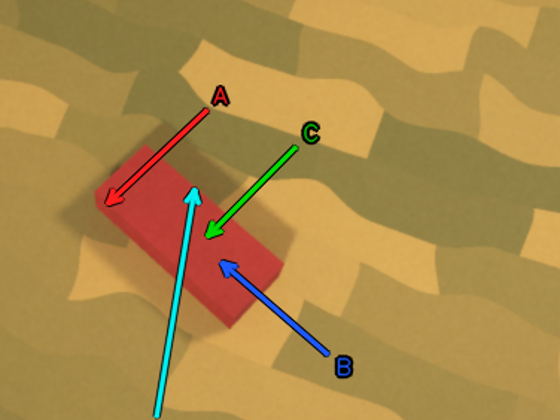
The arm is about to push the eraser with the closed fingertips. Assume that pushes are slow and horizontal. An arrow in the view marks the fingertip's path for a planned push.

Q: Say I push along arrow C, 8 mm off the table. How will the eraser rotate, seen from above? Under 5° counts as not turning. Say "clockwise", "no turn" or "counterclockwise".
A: clockwise
